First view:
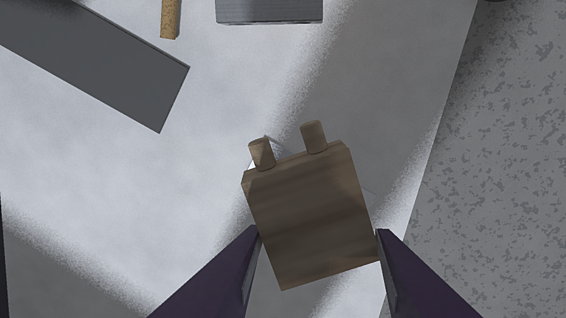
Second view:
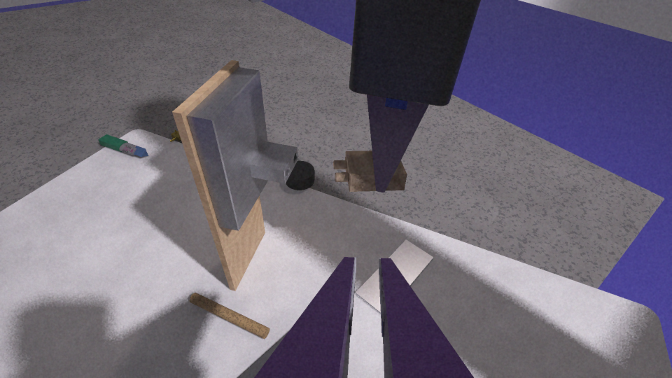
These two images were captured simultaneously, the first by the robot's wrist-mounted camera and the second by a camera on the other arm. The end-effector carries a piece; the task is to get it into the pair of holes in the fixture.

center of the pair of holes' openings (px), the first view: (271,23)
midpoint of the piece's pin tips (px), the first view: (283,131)
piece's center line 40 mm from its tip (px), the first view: (320,242)
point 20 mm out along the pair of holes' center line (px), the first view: (273,93)
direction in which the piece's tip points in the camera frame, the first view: [-0.31, -0.92, -0.23]
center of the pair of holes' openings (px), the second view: (291,165)
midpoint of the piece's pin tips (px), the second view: (334,171)
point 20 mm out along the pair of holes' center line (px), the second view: (317,170)
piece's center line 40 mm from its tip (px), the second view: (388,169)
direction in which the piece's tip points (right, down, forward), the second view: [-1.00, 0.03, -0.06]
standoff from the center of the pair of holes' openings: 32 mm
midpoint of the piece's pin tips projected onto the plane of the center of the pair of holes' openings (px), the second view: (292,163)
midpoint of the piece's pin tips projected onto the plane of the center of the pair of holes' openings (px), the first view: (281,23)
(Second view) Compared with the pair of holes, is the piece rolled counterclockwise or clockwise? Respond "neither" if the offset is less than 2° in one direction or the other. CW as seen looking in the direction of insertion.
clockwise
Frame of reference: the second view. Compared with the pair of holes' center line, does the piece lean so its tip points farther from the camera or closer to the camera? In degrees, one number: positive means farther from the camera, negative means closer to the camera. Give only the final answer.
-13
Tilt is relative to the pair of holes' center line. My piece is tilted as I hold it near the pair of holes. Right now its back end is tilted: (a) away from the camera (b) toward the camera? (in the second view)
a
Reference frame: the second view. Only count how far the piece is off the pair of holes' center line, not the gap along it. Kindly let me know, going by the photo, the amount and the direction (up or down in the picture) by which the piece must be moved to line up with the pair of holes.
Down, 2 mm
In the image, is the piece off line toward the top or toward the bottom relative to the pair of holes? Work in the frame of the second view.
Toward the top
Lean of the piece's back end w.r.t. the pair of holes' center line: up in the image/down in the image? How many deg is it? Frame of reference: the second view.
up, 12°
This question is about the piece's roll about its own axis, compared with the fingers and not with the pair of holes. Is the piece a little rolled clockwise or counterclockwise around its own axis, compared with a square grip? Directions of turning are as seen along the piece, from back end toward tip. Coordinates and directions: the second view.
clockwise
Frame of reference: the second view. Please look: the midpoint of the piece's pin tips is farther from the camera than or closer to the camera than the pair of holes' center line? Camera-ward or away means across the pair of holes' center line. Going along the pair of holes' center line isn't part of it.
farther
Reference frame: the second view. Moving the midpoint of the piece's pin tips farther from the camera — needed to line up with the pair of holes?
no
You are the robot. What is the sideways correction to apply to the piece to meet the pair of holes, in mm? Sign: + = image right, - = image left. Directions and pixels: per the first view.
-3 mm
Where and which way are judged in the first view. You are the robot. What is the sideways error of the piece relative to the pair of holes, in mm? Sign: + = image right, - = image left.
+3 mm
